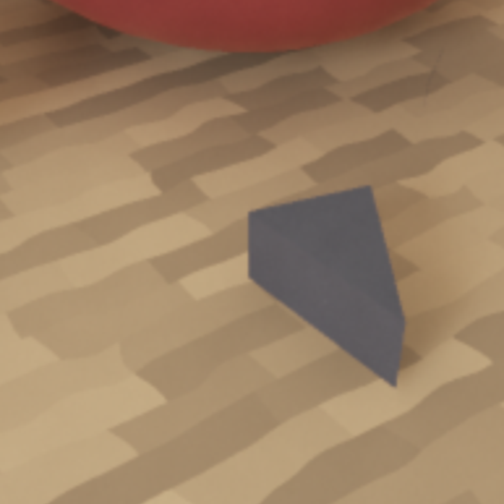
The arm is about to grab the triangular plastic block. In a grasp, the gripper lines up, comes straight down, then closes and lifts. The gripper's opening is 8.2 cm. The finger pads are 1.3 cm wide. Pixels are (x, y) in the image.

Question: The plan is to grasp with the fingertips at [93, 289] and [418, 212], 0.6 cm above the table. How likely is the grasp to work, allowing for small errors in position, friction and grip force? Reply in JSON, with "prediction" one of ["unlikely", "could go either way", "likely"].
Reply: {"prediction": "could go either way"}
